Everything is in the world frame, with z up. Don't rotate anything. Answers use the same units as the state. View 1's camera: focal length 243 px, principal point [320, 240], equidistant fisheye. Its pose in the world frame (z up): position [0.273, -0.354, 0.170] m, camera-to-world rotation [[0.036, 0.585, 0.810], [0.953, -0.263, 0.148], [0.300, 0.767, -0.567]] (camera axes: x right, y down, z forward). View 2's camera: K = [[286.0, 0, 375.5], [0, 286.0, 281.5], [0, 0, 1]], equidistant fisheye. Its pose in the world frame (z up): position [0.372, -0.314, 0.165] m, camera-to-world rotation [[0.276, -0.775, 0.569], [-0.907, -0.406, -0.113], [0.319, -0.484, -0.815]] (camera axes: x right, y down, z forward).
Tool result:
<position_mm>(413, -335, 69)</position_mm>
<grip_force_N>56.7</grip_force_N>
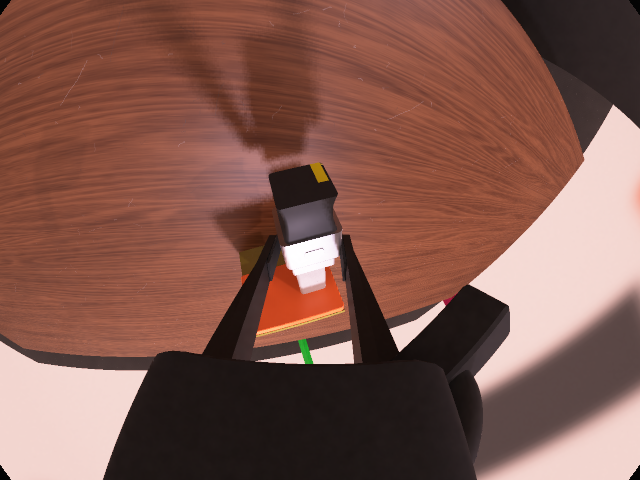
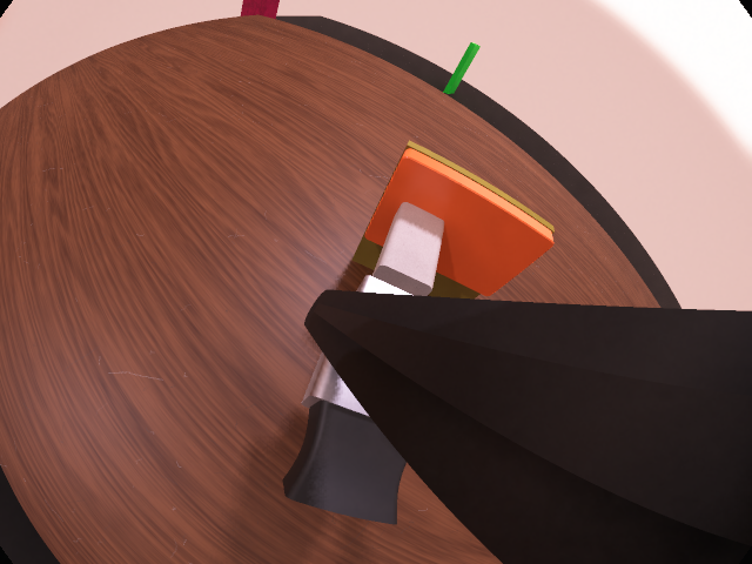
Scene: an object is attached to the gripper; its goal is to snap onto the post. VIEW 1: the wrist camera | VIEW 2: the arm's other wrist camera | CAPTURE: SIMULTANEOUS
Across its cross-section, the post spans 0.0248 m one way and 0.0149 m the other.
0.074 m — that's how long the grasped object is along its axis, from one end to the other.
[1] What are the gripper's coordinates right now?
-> (413, -335, 69)
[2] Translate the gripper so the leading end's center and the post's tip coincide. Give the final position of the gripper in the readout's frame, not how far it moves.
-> (427, -336, 64)
